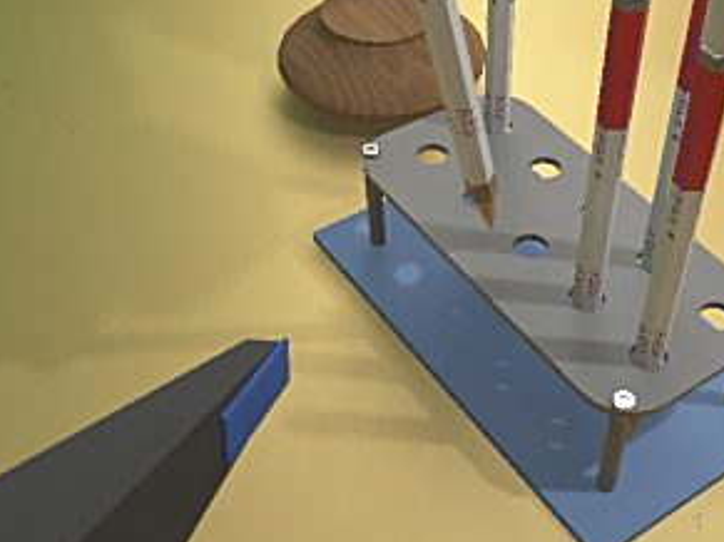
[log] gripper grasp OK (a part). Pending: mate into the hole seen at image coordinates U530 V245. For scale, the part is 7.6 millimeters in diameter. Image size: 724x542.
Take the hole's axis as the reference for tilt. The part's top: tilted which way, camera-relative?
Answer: Toward the camera.
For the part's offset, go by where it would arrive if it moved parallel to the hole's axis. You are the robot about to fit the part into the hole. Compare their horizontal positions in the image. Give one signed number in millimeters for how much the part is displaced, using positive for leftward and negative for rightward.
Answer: +10.2 mm
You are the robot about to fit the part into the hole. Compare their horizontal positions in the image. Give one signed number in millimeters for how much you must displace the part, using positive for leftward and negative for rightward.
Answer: -10.2 mm
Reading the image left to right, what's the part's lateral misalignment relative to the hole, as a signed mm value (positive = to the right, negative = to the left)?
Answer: -10.2 mm
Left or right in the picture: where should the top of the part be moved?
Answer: Right
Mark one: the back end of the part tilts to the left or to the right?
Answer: left
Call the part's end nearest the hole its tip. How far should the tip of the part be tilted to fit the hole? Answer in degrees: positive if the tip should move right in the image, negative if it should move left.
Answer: -10°
